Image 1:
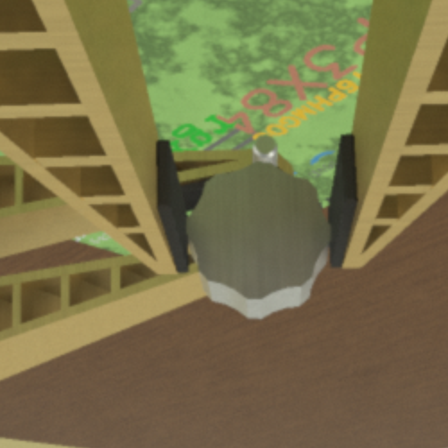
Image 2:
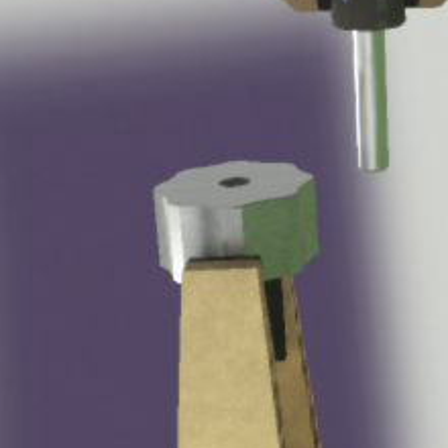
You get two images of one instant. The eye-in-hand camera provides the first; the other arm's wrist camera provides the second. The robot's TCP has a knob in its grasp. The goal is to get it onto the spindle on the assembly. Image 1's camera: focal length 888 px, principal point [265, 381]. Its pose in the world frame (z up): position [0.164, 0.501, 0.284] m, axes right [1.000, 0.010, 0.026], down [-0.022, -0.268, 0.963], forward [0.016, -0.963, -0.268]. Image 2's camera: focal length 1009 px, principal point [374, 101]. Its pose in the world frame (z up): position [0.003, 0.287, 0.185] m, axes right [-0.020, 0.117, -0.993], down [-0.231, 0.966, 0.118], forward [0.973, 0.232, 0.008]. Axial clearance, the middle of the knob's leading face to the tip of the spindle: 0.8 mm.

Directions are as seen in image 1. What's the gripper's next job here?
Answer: Move the knob 1 mm to the right and 24 mm further from the camera. Then slide it straight on.
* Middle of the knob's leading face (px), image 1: [259, 253]
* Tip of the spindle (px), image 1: [265, 144]
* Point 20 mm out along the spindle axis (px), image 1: [265, 96]
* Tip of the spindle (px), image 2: [373, 169]
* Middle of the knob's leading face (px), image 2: [234, 182]
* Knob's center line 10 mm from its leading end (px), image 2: [238, 237]
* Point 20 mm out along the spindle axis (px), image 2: [377, 278]
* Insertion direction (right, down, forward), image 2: [-0.03, -0.97, -0.22]
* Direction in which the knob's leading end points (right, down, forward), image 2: [-0.04, -0.98, -0.22]
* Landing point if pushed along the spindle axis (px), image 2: [234, 177]
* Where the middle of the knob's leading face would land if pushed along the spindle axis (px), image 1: [259, 255]
